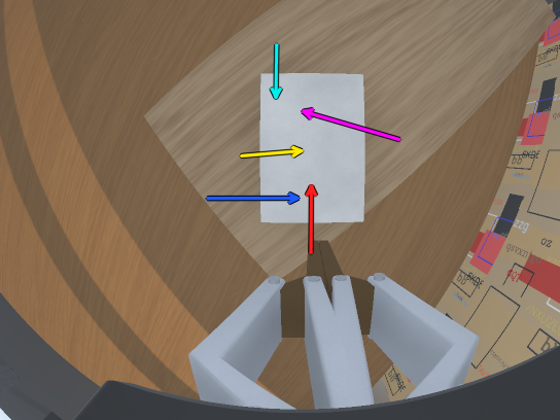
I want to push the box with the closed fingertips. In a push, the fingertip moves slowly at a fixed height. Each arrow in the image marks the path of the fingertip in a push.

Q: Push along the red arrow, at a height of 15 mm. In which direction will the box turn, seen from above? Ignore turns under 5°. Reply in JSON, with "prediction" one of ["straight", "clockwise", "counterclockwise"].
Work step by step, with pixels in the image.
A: The push goes from [310, 252] to [311, 186].
In the image, it goes mostly up.
The center of mass is at [311, 148].
The push's line passes through the center of mass.
Pushing up, through the center of mass, slides it with almost no turn.
Answer: {"prediction": "straight"}
